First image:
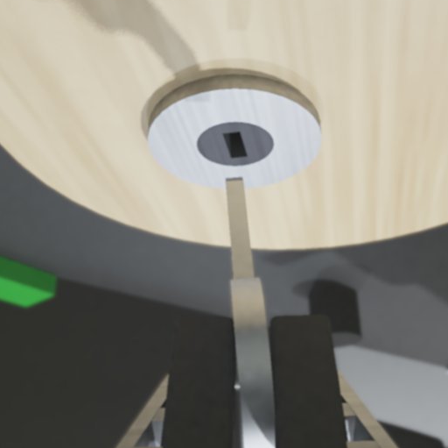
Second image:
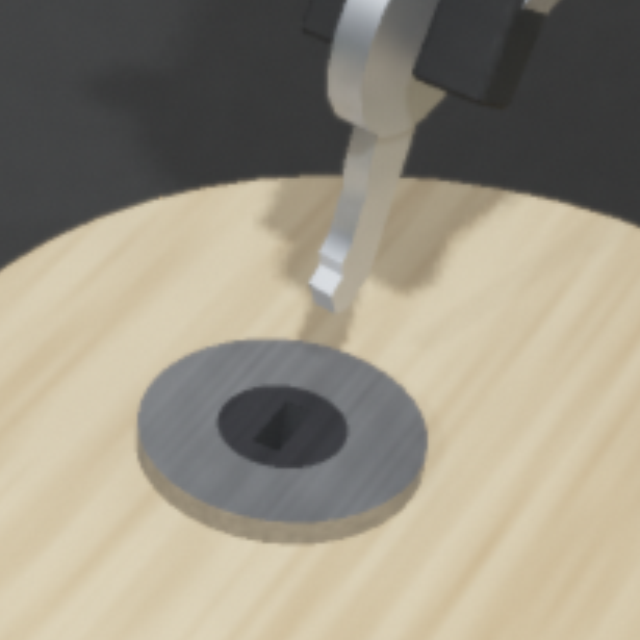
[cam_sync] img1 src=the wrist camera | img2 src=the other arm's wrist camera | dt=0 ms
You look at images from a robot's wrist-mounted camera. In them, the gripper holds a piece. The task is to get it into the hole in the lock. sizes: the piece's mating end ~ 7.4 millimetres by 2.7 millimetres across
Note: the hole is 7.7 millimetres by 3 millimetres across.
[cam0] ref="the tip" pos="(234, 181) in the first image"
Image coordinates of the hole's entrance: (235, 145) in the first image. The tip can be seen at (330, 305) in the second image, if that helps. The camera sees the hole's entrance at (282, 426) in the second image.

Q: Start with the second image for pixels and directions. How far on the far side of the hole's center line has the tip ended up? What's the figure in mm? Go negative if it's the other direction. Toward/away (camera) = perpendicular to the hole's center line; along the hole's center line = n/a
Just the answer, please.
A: 5.8
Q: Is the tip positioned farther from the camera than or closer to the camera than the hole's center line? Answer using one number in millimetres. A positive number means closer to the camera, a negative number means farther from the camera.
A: -5.8
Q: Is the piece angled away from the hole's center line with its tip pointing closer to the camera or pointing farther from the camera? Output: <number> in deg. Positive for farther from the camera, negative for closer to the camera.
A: -6
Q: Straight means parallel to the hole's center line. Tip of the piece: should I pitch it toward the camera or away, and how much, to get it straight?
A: Away, 6°
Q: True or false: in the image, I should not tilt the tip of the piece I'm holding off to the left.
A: True
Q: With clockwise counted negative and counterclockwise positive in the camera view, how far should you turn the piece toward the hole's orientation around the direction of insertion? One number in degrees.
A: +9°
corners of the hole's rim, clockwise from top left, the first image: (222, 133), (240, 131), (247, 156), (231, 158)
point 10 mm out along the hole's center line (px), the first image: (236, 195)
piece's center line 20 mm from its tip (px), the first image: (244, 292)
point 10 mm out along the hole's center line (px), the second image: (292, 347)
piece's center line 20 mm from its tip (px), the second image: (384, 125)
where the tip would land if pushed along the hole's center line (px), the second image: (318, 394)
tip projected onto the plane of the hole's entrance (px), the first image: (232, 121)
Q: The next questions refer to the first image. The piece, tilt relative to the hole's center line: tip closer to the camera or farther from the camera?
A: farther
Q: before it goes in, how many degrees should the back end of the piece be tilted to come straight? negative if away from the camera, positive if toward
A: -10°
